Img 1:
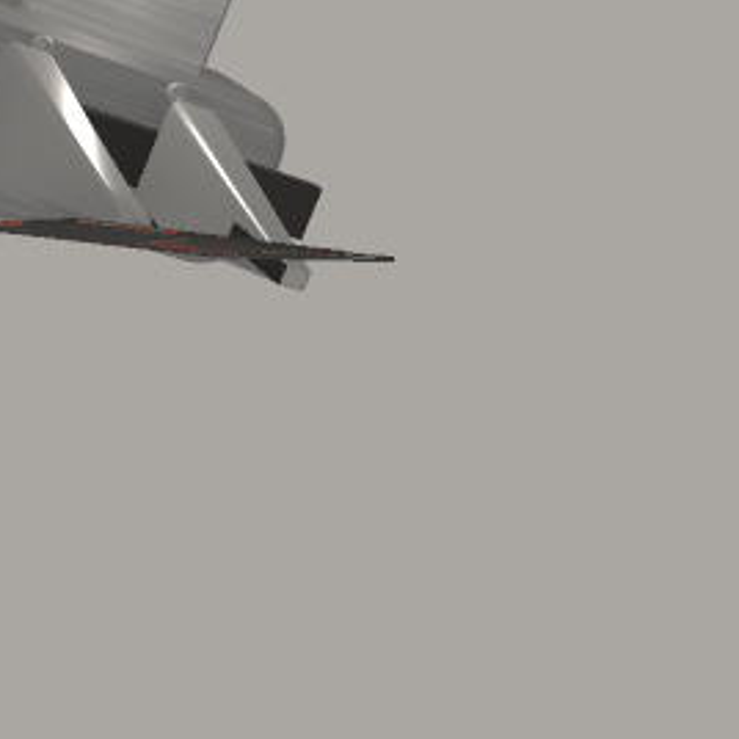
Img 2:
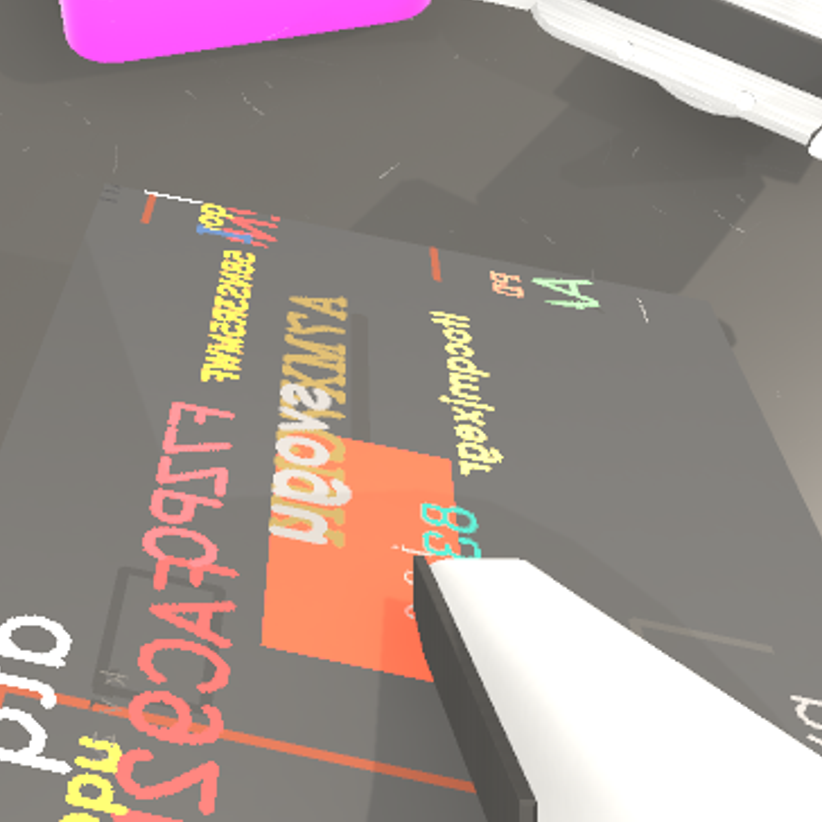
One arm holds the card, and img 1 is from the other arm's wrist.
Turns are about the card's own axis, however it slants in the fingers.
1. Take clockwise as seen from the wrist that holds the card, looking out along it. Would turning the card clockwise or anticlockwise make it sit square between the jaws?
Anticlockwise
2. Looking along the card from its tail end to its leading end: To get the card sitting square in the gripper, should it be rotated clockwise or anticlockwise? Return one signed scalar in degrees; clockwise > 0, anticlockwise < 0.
-9
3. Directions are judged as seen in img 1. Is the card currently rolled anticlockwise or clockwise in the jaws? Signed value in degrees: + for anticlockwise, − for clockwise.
9
